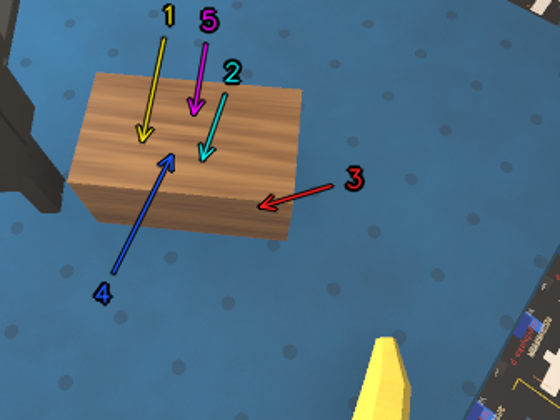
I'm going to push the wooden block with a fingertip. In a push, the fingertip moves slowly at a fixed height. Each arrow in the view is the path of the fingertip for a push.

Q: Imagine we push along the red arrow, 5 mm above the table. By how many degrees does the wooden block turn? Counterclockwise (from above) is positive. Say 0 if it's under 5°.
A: -8
